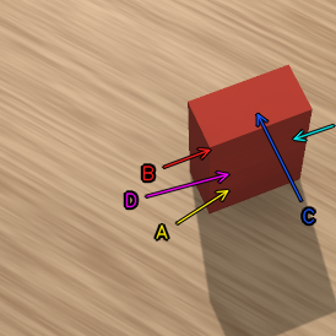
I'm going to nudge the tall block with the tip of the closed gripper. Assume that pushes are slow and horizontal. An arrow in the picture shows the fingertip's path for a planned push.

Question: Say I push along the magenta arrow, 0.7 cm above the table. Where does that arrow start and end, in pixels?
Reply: From [146, 196] to [227, 174]

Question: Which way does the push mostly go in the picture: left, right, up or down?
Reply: right

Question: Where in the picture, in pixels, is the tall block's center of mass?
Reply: [247, 142]

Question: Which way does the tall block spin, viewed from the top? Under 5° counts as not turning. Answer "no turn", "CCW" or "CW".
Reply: no turn
